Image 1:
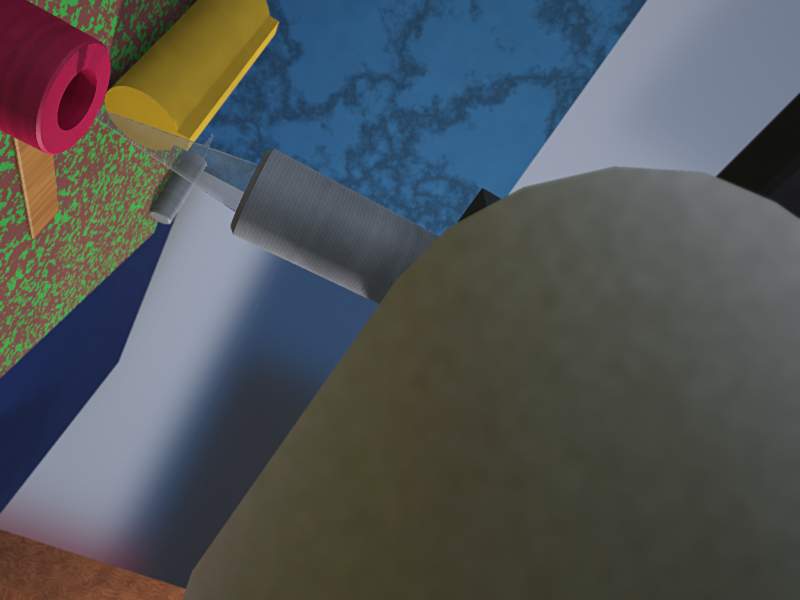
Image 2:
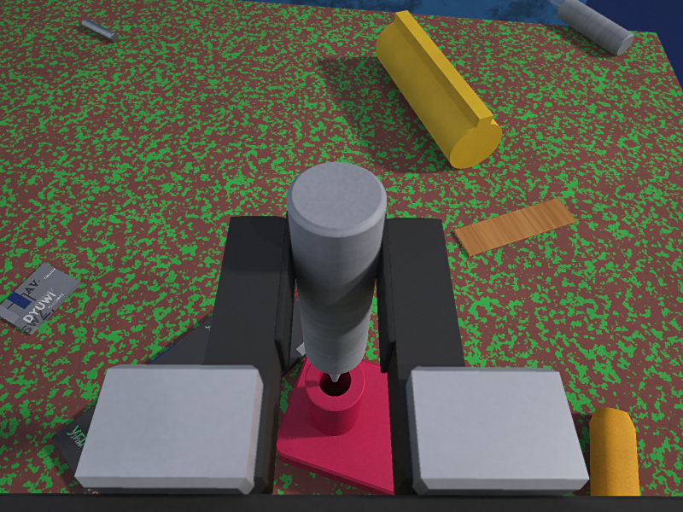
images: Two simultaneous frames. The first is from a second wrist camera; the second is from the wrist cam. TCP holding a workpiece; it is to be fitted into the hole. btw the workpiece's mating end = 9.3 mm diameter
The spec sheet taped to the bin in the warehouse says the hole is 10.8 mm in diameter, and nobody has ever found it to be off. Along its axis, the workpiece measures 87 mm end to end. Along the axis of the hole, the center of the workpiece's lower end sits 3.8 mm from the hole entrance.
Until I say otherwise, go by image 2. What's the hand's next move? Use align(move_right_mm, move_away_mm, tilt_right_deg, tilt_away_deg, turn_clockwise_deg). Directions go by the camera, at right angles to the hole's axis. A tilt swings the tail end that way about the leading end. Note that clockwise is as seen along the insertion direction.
align(0.0, 1.0, 0, -2, 0)
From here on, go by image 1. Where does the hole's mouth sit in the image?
(77, 100)
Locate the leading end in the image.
(98, 113)
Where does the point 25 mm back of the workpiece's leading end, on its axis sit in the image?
(245, 187)
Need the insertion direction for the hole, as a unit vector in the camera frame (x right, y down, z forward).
[-0.86, -0.44, -0.24]
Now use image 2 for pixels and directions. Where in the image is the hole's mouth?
(334, 379)
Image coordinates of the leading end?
(334, 379)
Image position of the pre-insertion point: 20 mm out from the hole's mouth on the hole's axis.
(335, 358)
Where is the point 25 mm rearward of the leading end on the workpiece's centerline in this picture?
(335, 347)
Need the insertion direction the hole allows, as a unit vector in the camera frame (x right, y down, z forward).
[-0.02, 0.54, 0.84]
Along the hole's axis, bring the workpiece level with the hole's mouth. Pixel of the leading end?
(334, 382)
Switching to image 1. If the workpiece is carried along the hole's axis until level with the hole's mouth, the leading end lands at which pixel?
(74, 101)
